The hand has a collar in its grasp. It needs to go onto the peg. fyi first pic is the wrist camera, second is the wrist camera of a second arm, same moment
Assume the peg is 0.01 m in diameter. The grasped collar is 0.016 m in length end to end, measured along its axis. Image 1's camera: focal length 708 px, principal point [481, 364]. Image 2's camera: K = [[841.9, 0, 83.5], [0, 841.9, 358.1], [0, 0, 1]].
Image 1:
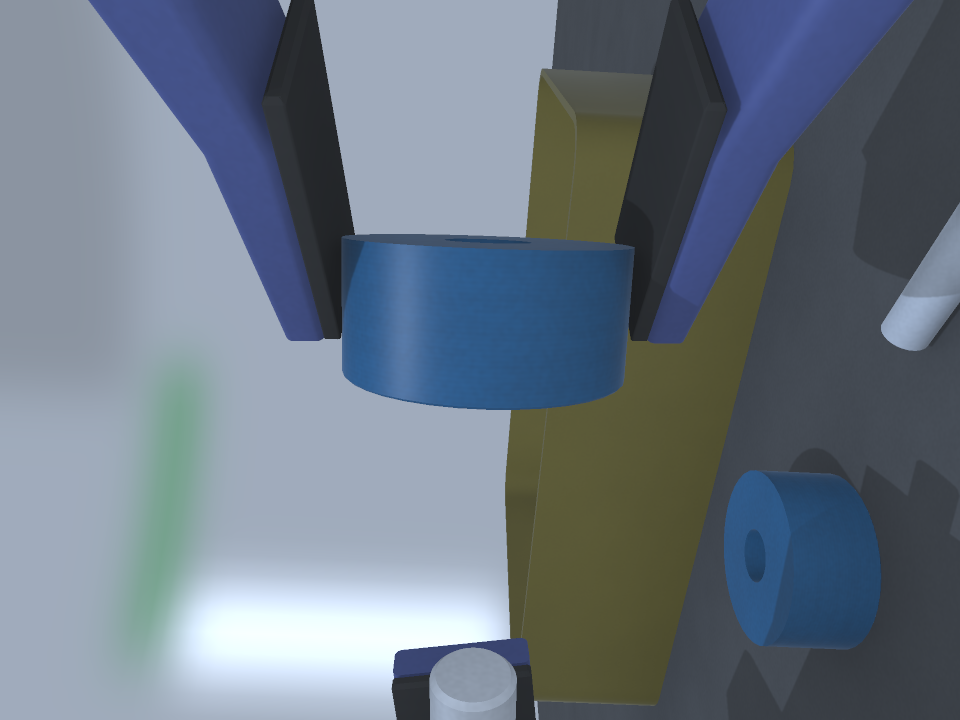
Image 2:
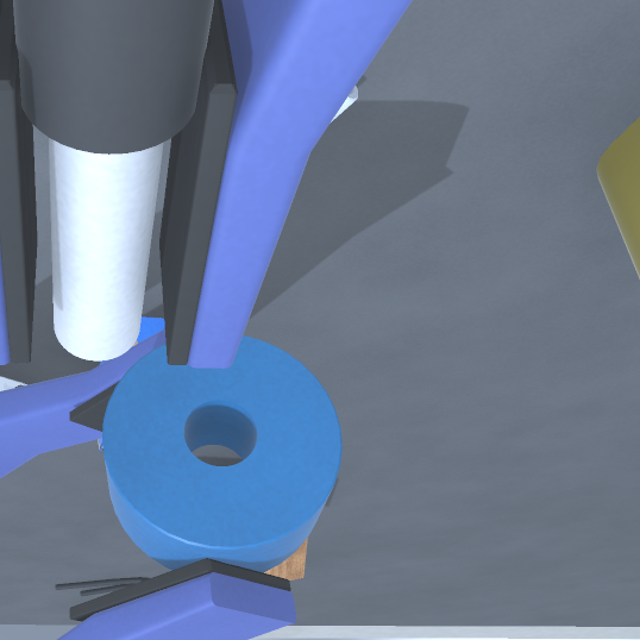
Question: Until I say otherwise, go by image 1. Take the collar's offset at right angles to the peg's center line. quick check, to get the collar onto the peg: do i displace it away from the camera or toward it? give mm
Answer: toward the camera, 19.2 mm

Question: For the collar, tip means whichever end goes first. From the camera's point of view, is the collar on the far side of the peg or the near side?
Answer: The far side

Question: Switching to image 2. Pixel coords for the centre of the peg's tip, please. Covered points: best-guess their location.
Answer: [96, 327]

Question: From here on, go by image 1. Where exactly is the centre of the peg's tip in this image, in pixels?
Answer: [473, 673]

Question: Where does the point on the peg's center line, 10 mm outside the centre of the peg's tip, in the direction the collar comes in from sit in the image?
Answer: [473, 599]

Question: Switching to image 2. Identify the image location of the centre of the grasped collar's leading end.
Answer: [220, 432]

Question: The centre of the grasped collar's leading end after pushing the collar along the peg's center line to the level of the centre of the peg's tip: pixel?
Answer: [259, 318]

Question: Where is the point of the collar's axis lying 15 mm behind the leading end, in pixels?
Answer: [215, 471]

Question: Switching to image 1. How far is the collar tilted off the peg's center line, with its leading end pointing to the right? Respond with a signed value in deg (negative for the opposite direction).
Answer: -2

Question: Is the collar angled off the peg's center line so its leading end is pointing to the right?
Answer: No

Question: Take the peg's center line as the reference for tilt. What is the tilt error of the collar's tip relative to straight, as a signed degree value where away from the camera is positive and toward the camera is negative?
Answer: -5°

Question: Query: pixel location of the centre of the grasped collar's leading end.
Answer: [483, 372]

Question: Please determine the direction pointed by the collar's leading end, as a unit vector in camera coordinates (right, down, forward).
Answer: [-0.04, 0.98, 0.21]

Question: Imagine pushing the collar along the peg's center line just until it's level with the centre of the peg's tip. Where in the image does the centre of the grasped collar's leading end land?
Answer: [481, 574]

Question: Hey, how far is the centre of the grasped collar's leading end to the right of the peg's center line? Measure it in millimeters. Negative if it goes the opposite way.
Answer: 0.9
